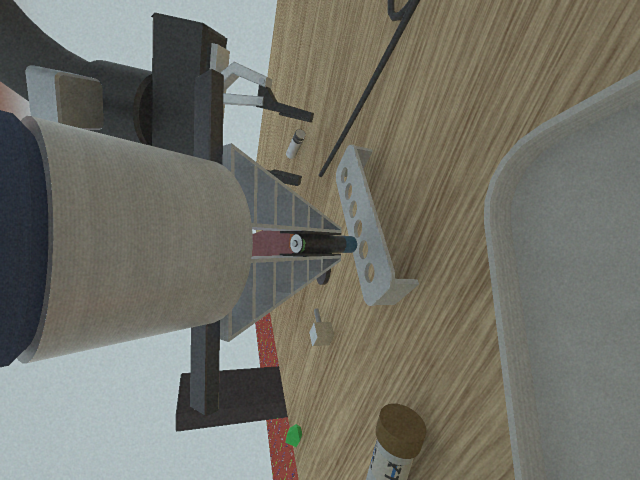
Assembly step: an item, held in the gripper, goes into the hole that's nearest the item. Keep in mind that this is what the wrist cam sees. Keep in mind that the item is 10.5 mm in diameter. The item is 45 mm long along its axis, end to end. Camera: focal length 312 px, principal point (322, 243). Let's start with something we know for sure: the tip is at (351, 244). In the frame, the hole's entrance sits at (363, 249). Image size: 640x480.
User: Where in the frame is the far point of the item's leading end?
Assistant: (345, 244)
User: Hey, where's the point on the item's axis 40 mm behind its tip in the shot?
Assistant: (301, 243)
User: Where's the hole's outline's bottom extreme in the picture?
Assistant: (362, 259)
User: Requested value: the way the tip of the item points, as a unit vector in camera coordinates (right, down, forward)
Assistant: [0.71, 0.01, 0.70]
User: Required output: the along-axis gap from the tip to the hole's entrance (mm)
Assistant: 8 mm
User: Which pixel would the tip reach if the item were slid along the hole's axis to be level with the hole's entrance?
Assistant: (362, 245)
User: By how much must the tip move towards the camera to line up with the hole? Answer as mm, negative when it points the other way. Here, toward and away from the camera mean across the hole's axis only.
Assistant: 1
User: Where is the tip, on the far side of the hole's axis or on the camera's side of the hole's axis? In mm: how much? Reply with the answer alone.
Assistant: Far side, 1 mm
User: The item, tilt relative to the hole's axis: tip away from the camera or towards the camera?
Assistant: Away
